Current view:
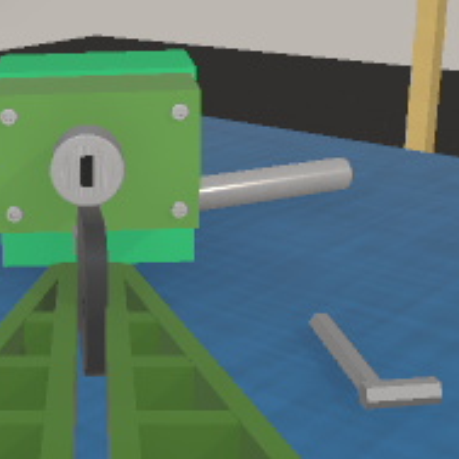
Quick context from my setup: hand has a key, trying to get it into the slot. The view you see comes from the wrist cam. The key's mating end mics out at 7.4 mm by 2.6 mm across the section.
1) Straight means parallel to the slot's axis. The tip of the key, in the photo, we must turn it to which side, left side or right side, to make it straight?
right
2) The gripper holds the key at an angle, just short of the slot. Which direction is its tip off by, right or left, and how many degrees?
Left, 4 degrees
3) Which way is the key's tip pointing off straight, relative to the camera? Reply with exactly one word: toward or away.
away
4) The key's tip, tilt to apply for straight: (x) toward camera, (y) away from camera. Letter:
x
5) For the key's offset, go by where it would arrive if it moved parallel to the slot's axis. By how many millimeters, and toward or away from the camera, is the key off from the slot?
2.3 mm away from the camera.
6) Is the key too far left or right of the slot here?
left
